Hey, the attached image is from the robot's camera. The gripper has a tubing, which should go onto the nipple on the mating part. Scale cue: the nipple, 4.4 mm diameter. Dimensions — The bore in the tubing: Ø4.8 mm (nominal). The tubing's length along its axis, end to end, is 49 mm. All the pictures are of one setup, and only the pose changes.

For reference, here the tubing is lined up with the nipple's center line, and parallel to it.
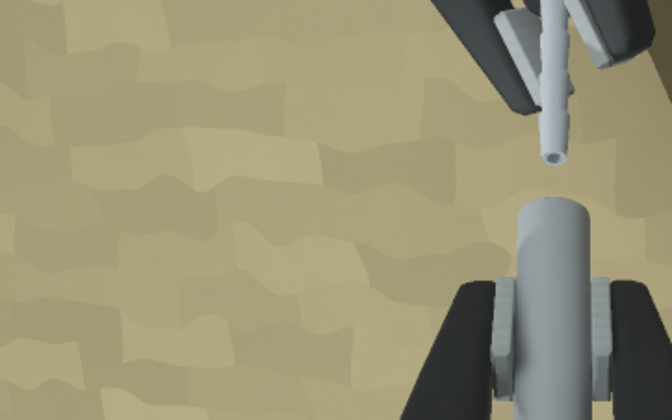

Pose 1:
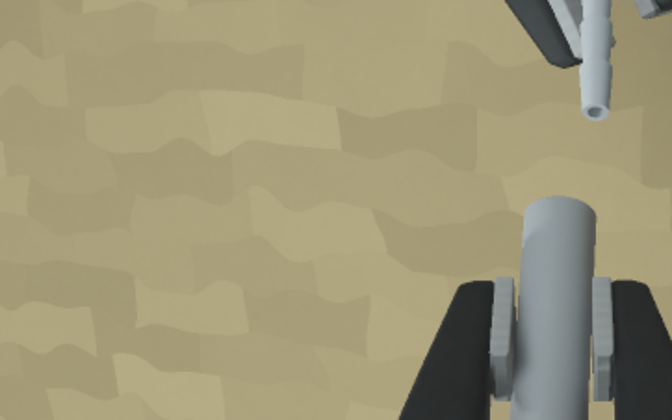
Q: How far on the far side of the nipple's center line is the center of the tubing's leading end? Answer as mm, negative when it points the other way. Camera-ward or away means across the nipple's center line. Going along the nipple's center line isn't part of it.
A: 9.9
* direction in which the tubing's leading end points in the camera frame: [0.04, -0.90, 0.44]
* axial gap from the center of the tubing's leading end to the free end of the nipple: 9.0 mm

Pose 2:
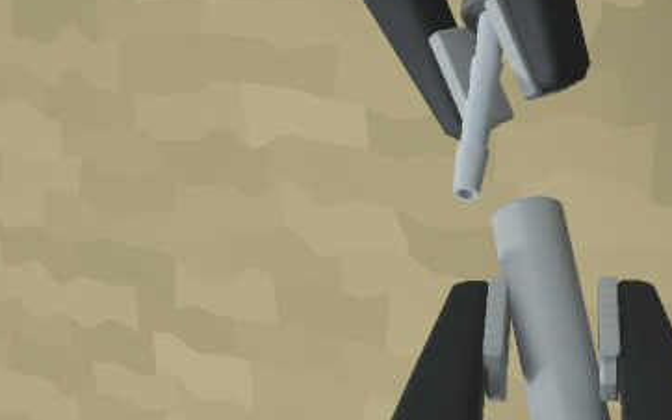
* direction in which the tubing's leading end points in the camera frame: [-0.20, -0.93, 0.31]
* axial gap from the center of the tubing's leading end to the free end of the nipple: 1.6 mm

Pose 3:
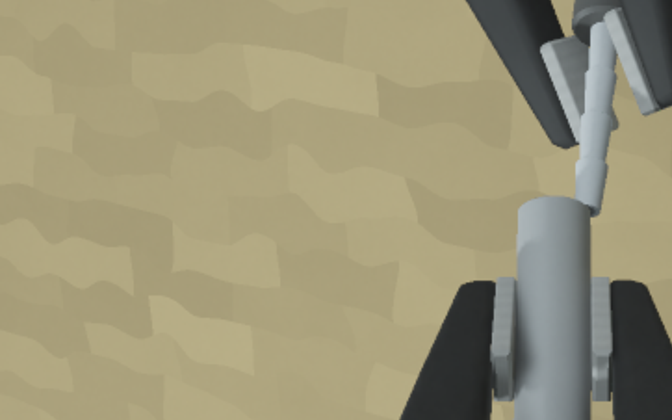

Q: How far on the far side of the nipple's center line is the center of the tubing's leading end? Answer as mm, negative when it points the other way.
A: -0.2
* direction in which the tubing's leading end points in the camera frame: [0.00, -0.93, 0.36]
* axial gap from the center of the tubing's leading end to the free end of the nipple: 0.6 mm

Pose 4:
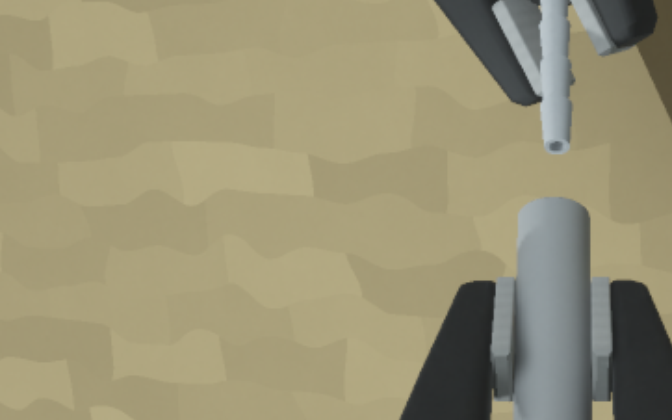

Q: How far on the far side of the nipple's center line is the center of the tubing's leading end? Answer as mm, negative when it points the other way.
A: 4.1
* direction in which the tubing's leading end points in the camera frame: [0.00, -0.88, 0.48]
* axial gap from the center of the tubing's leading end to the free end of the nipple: 8.2 mm
